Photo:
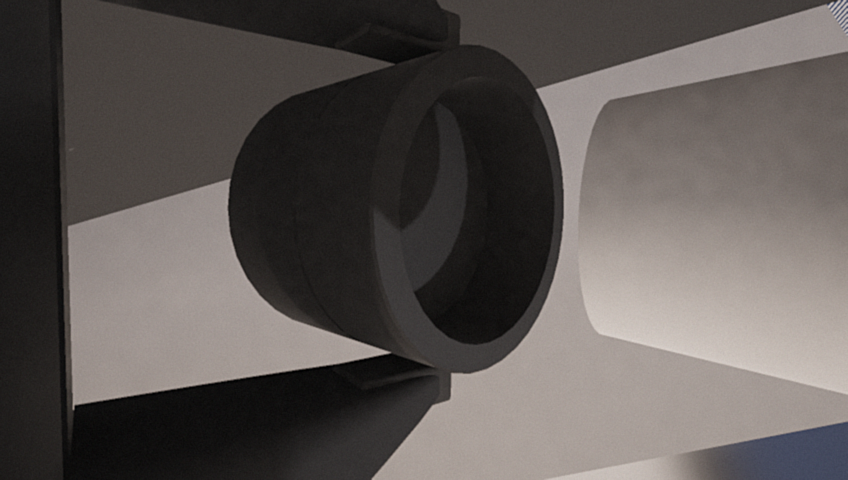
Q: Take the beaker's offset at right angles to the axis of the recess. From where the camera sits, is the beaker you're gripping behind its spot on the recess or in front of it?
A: Behind

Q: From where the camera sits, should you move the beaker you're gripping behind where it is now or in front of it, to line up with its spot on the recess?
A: In front

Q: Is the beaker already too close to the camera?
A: No

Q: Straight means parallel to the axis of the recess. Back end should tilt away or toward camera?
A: toward

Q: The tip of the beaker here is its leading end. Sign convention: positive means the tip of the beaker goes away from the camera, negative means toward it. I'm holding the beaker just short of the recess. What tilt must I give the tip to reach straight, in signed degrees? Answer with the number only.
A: 6.0

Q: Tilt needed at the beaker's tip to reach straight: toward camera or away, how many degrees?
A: Away, 6.0°
